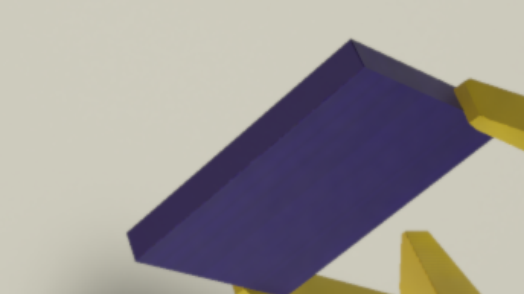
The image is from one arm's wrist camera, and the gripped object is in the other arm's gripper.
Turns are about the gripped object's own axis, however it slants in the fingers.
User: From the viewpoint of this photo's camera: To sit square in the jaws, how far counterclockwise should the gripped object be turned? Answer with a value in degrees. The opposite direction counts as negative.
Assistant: -3

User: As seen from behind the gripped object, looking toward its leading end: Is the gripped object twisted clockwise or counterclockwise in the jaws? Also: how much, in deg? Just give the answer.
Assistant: clockwise, 3°

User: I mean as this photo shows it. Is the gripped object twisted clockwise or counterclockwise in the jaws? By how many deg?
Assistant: counterclockwise, 3°
